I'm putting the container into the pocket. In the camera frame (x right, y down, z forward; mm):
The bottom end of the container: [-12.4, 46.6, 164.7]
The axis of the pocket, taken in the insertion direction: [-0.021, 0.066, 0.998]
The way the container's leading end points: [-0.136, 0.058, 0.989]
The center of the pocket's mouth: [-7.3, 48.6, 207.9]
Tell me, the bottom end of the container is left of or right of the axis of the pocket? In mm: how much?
Left, 6 mm
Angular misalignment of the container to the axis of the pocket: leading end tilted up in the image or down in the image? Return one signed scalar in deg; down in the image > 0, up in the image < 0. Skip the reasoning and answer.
0
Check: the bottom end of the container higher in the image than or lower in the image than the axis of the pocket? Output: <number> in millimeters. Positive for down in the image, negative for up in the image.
1
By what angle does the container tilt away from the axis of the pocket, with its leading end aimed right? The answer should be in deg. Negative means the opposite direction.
-7
